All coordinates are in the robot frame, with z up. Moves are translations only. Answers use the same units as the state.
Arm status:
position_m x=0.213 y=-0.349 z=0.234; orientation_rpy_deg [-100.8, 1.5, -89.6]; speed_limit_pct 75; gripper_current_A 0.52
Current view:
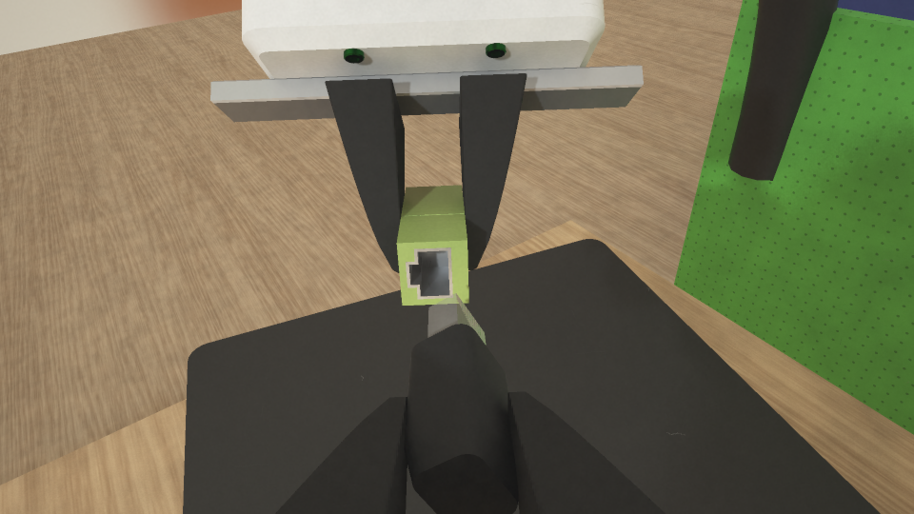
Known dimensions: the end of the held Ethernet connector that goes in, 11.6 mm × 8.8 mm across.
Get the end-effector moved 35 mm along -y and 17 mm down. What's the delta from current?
x=0.000 y=-0.035 z=-0.017
